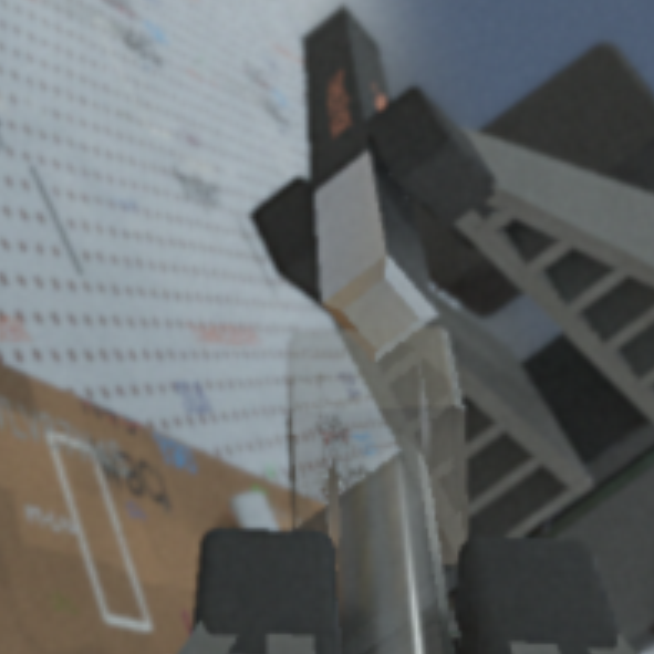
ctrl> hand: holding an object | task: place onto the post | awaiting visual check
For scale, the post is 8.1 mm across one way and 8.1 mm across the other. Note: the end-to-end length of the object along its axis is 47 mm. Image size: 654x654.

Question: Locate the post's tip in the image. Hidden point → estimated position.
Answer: x=380, y=314
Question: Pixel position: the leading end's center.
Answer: x=370, y=400
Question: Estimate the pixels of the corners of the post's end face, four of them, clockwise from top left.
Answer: x=341, y=310, x=385, y=277, x=420, y=318, x=376, y=351
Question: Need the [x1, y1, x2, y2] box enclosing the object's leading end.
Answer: [286, 324, 452, 475]
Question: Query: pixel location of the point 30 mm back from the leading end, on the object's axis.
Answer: x=390, y=618
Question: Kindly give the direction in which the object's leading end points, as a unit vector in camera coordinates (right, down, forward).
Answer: [0.02, -0.25, 0.97]
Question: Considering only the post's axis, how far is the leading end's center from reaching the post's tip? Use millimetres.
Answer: 20.5 mm
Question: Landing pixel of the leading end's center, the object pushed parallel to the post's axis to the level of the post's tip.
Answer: x=359, y=305
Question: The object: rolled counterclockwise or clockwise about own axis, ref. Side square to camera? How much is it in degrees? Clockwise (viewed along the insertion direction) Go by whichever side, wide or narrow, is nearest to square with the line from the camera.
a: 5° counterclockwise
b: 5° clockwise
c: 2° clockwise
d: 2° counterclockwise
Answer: c
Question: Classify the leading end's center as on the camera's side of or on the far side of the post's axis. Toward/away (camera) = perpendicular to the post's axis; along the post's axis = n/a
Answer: Camera's side
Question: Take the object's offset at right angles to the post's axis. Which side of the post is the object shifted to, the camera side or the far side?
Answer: The camera side, 1.2 mm.
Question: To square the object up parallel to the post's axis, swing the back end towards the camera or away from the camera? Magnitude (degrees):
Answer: Towards, 2°
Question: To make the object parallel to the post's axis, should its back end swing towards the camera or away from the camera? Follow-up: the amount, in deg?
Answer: Towards, 2°
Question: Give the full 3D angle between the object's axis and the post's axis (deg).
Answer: 2°
